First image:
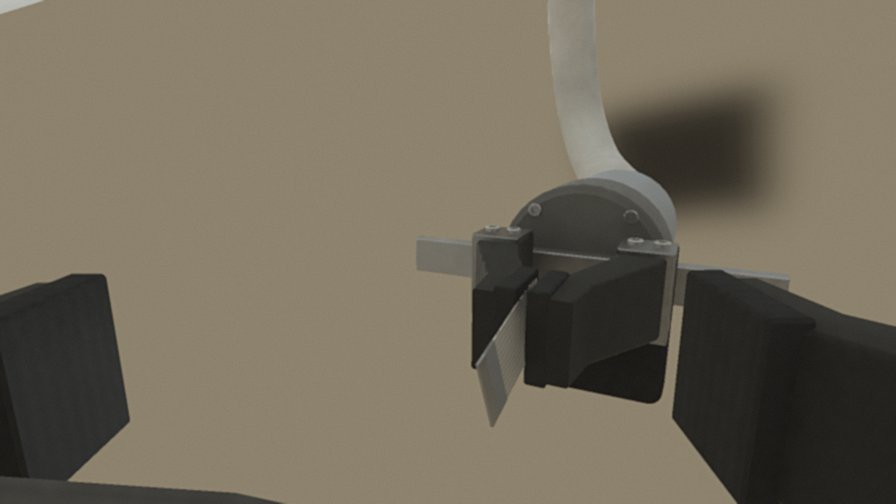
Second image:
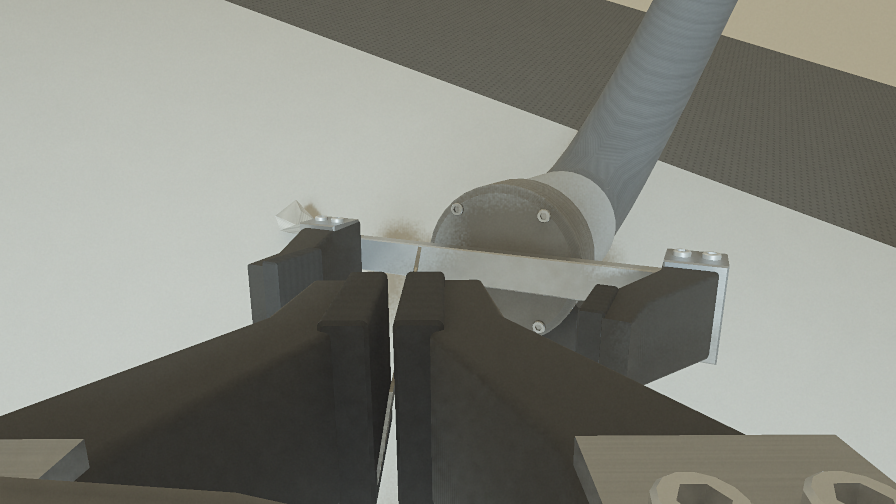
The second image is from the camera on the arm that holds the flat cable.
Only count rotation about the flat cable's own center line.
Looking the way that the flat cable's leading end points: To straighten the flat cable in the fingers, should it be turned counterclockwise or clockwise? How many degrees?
Counterclockwise, 10°

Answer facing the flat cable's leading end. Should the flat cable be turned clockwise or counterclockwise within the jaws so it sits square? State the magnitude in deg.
Clockwise, 10°

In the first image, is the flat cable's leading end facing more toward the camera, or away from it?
Toward
